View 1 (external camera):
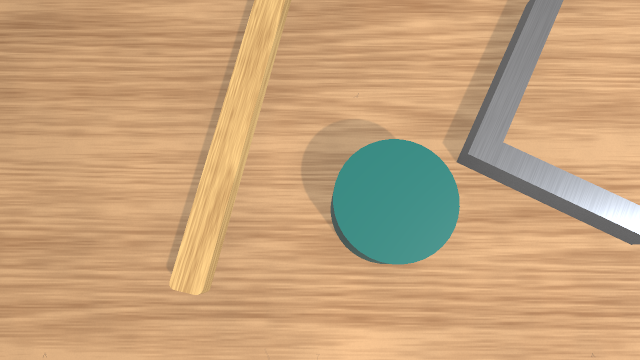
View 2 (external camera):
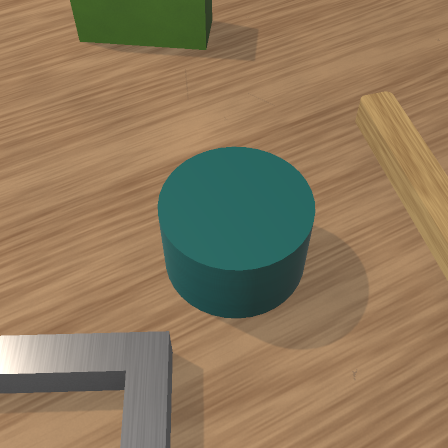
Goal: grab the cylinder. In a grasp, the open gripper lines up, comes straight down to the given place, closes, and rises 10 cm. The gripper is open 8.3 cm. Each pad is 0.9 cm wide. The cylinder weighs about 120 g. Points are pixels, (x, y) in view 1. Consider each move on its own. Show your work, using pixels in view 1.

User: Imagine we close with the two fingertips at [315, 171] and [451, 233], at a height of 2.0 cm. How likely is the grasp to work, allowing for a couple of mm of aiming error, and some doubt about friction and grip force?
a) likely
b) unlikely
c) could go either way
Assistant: Way in: clear.
The fingers overlap it by 1.9 cm from their tips.
Width at the pads: 6.4 cm
Once gripped, the pads press on it head-on.
Weight: about 120 g
Center of mass: [389, 205], 0.1 cm horizontally from the middle of where it's gripped
The pads can hold that.
Answer: a

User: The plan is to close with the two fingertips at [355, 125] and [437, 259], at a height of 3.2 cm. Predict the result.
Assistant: Way in: clear.
The fingers overlap it by 0.7 cm from their tips.
Width at the pads: 6.4 cm
Once gripped, the pads press on it head-on.
Weight: about 120 g
Center of mass: [389, 205], 0.4 cm horizontally from the middle of where it's gripped
The pads can hold that.
Answer: It's held firmly, and lifts cleanly.
